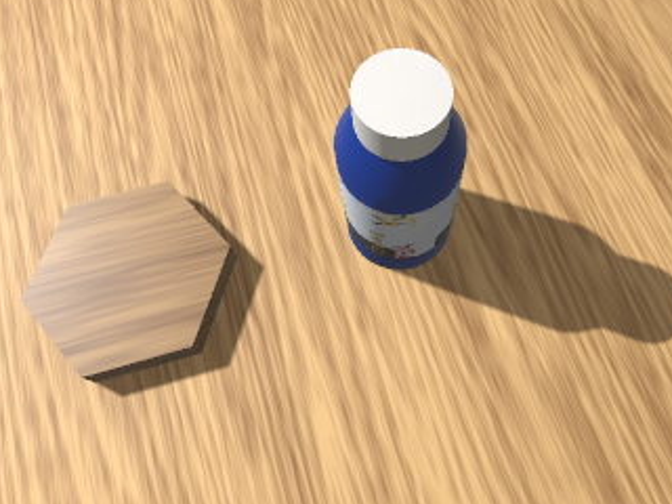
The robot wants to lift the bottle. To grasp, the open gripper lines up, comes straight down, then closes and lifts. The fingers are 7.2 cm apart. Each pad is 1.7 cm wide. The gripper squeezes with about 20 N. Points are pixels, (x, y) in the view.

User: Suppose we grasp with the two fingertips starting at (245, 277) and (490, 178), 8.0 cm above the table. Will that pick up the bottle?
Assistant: No.
